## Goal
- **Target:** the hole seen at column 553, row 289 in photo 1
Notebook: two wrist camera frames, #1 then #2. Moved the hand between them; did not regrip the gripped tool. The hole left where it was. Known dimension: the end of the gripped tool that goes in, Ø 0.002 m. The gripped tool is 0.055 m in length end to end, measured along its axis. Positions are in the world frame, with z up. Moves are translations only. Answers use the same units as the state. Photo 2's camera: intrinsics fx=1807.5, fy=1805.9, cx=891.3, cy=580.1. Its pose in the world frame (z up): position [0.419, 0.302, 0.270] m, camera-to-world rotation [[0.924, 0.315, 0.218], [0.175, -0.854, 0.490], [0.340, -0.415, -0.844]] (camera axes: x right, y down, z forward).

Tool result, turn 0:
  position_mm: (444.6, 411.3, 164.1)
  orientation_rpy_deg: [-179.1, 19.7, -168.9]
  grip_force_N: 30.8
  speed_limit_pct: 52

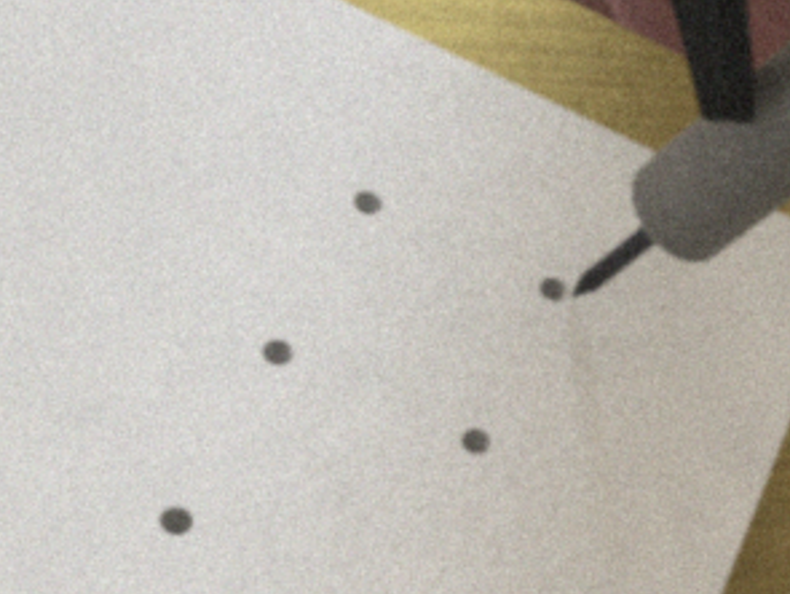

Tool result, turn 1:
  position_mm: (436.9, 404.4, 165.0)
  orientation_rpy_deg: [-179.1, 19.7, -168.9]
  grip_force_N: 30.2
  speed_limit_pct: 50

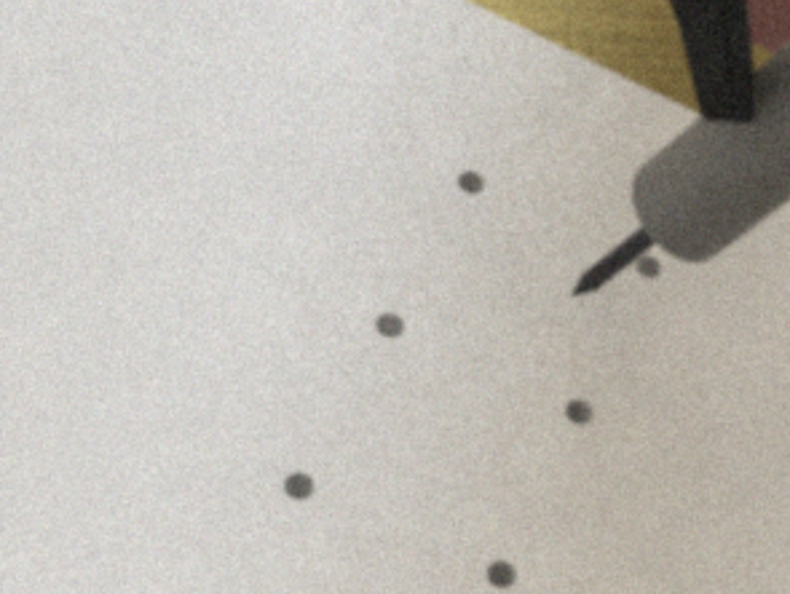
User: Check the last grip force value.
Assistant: 30.2 N
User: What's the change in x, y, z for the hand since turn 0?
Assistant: (-7.7, -6.9, 0.9)
